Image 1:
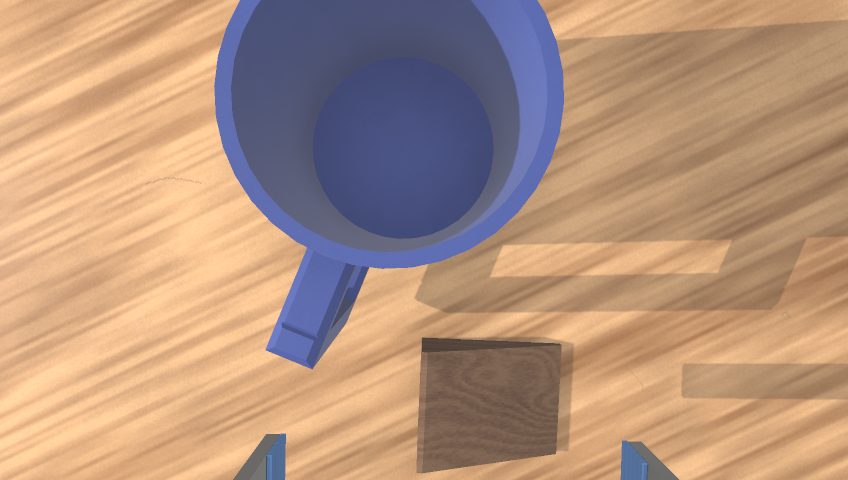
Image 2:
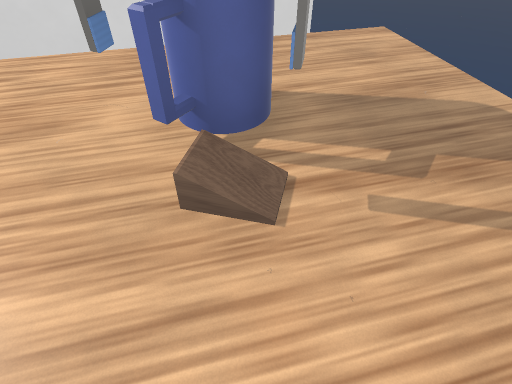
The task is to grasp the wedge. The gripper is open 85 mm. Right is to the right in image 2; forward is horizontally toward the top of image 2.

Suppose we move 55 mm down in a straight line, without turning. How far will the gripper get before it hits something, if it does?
All the way
